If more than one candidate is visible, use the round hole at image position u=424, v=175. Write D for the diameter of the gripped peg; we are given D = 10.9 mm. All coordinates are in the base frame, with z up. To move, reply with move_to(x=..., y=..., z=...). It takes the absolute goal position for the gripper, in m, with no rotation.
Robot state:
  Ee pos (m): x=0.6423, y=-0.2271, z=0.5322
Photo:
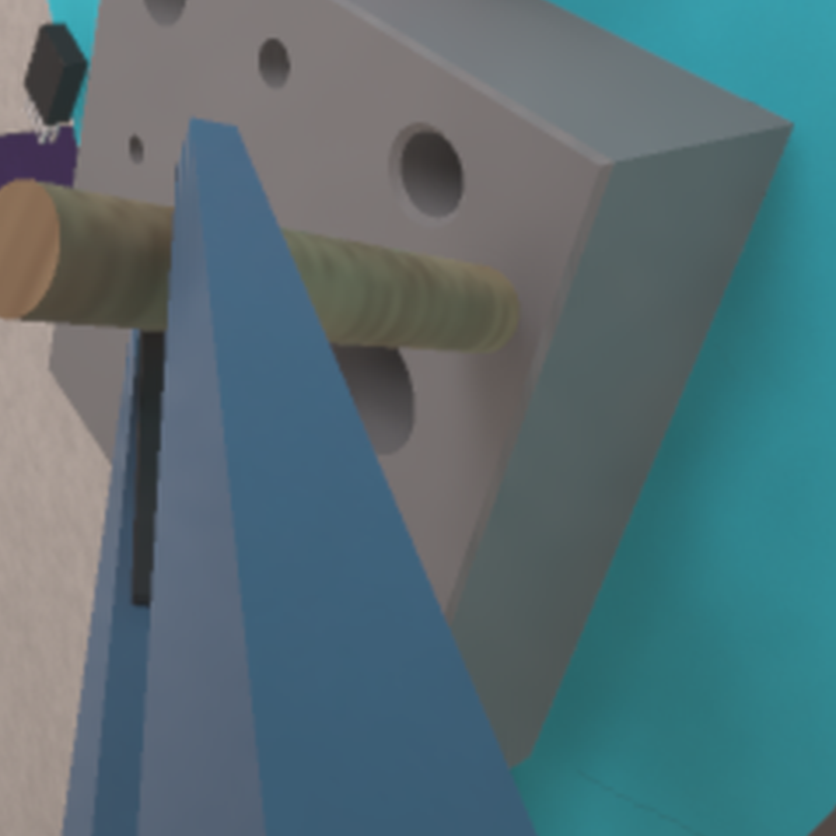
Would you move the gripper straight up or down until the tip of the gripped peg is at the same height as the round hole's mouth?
move_to(x=0.6423, y=-0.2271, z=0.5300)
